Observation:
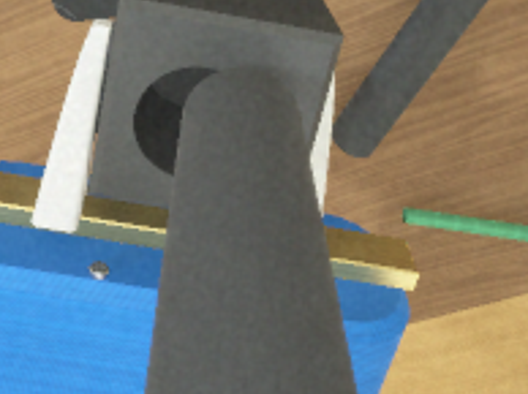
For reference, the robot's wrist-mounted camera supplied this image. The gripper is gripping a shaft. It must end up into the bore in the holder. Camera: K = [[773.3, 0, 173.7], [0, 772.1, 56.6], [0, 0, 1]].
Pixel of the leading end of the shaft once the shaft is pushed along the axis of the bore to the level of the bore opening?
(240,115)
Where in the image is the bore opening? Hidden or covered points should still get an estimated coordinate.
(195,124)
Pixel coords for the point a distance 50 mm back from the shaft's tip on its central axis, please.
(245,270)
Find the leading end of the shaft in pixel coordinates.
(241,118)
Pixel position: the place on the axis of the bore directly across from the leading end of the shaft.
(195,127)
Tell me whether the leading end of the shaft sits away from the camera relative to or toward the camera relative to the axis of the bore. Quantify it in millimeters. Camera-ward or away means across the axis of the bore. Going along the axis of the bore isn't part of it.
Toward, 1 mm
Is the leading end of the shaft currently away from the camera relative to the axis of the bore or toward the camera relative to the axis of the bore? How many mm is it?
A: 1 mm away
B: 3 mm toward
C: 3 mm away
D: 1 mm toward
D
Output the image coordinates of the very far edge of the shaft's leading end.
(244,162)
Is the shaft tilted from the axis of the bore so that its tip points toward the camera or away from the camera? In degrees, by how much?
0 degrees
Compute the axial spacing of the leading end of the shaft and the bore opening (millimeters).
1 mm
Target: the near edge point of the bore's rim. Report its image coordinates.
(190,67)
